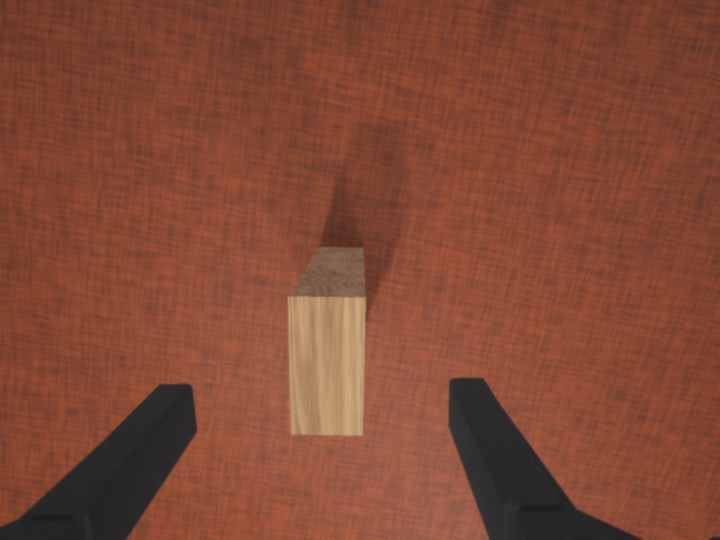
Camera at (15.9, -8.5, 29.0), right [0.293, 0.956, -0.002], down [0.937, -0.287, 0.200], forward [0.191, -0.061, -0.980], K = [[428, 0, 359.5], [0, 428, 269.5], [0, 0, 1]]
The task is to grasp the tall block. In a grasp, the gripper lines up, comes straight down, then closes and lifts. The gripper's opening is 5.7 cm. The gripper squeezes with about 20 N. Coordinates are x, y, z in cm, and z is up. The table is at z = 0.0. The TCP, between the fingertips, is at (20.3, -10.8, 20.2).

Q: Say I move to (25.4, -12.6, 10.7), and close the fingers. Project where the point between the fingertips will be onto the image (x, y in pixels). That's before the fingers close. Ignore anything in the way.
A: (335, 409)

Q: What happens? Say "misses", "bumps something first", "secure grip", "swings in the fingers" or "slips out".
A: secure grip
